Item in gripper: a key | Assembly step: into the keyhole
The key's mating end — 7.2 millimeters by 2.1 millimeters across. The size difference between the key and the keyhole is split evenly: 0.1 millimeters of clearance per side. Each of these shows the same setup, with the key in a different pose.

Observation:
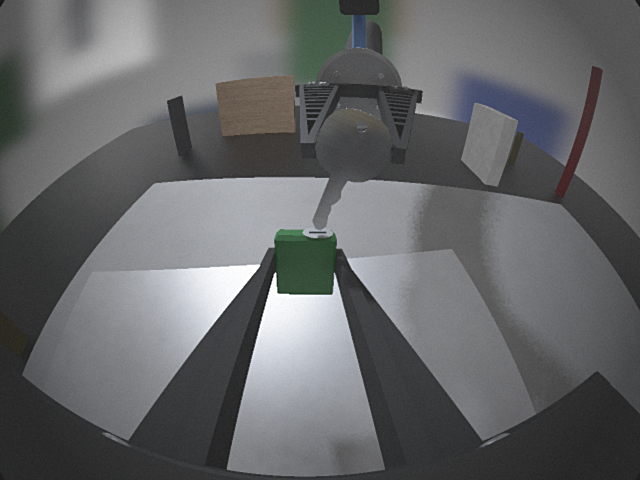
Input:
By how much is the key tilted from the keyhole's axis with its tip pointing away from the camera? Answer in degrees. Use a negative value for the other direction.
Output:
13

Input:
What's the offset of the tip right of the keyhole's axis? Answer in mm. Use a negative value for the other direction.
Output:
0

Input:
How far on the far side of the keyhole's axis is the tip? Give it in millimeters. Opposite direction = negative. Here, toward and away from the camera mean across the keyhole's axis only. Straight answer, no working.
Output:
-2

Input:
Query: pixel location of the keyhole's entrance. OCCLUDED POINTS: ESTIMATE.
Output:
(317, 232)

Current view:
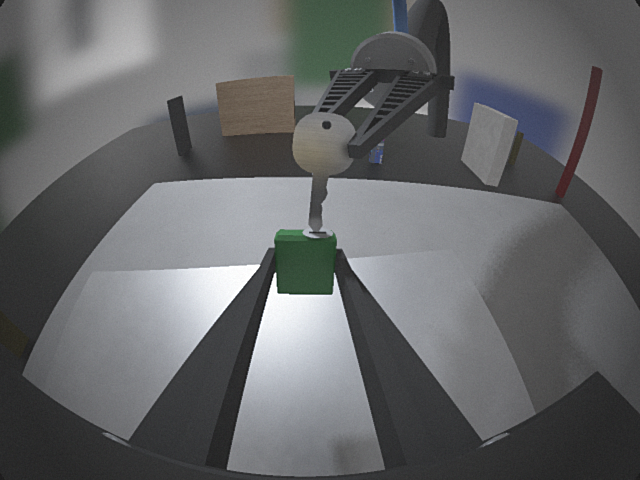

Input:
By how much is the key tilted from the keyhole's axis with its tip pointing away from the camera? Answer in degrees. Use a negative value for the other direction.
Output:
-4

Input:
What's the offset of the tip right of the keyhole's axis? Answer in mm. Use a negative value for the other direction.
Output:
-1

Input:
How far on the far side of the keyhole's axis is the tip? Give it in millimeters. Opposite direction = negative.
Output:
1

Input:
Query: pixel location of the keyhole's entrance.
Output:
(317, 232)
